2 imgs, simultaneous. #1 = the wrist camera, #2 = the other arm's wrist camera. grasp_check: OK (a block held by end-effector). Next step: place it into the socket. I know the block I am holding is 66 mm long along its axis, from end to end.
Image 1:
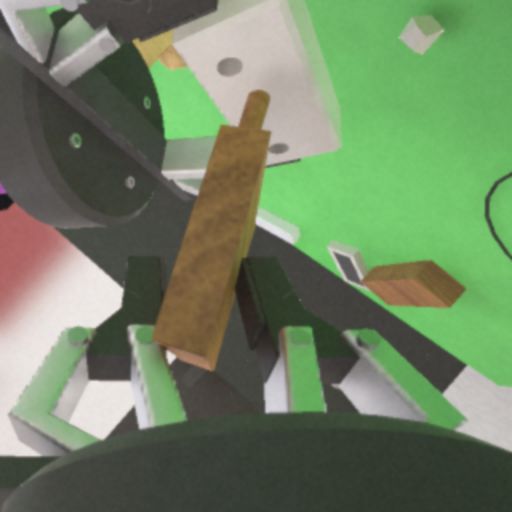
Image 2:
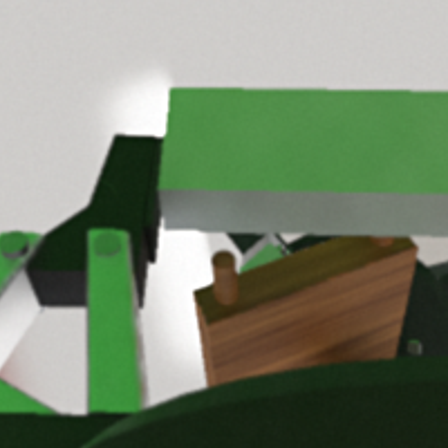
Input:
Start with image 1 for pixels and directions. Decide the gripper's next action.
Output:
Tilt the block's rear end 12° to the right, pivoting on its leading end. Roll it 23° anticlockwise, as seen from its rear end. Then push it straight in.

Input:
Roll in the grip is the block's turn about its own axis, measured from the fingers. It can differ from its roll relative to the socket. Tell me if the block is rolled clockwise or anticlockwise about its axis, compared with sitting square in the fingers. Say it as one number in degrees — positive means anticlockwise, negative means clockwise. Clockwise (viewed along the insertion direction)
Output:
14

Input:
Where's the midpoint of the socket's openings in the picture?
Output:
(257, 113)

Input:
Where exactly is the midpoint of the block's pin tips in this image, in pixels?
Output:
(254, 144)

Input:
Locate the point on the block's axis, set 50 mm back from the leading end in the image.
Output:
(206, 302)

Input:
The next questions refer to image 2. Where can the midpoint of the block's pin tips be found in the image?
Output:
(308, 227)

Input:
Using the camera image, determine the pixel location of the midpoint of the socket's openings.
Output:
(313, 198)

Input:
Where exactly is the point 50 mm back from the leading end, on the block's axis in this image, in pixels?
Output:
(303, 349)

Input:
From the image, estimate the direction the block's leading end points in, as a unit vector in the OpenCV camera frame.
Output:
[-0.08, -0.78, -0.62]

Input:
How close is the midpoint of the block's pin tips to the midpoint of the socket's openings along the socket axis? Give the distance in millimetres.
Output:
11.0 mm

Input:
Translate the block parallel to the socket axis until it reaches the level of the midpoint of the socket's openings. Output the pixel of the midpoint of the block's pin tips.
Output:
(315, 199)

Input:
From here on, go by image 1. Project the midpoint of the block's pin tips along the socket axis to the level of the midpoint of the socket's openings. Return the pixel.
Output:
(255, 113)

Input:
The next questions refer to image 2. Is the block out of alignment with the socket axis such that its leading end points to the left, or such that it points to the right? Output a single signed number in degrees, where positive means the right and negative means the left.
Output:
-7

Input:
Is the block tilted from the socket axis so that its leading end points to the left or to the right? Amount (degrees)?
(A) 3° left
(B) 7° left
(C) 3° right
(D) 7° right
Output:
B
